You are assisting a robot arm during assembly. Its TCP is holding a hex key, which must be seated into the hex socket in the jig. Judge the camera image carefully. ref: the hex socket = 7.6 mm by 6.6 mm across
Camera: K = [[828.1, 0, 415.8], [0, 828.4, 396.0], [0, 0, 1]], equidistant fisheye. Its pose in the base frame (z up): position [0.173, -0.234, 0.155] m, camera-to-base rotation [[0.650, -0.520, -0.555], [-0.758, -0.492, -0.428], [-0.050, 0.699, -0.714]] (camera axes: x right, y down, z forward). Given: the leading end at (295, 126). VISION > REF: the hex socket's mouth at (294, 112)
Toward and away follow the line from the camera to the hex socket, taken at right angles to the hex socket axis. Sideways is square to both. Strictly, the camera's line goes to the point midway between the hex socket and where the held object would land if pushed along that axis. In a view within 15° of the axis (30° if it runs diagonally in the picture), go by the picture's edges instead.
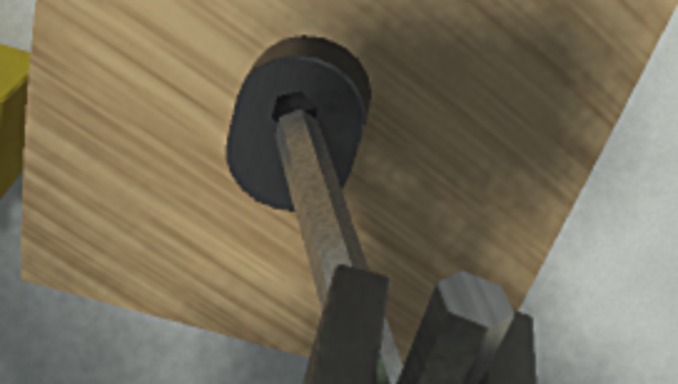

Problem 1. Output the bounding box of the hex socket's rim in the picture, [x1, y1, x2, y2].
[272, 91, 317, 133]

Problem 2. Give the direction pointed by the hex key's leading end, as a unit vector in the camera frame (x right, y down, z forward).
[-0.26, -0.75, 0.61]

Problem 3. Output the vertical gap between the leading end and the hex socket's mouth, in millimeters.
2.5 mm

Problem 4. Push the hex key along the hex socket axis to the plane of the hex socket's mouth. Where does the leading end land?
(298, 119)

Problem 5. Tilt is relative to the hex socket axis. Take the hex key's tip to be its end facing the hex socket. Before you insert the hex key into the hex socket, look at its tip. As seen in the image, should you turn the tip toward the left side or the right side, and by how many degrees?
The right side, 19.3 degrees

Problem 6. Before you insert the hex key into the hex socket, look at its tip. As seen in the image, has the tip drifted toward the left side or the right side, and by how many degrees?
The left side, 19.3 degrees

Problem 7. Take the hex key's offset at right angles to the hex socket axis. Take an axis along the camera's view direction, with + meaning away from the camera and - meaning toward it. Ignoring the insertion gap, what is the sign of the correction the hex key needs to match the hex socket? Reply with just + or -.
-

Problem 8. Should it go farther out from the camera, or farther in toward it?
Farther in toward the camera, 0.9 mm.

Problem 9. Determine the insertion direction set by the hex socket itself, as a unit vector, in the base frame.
[0.00, 0.00, -1.00]

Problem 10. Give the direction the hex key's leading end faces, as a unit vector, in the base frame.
[-0.12, 0.31, -0.94]

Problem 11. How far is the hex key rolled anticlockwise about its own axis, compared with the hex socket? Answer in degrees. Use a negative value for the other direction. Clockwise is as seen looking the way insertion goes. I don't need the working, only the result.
1.8

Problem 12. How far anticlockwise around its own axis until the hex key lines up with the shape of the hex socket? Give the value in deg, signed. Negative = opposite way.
-1.8

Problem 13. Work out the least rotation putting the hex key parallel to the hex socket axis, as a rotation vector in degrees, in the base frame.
[-18, -7, 0]

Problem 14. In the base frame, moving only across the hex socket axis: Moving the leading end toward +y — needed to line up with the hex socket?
yes

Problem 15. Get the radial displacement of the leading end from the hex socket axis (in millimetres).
1.3 mm
